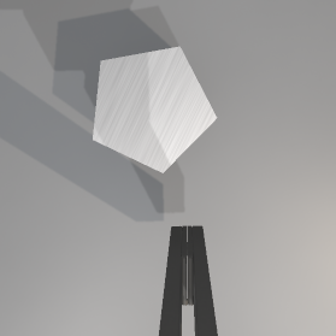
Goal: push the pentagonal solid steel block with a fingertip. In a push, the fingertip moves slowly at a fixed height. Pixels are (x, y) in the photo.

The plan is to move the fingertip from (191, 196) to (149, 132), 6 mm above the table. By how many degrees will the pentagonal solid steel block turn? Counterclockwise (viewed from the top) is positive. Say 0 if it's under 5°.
-26
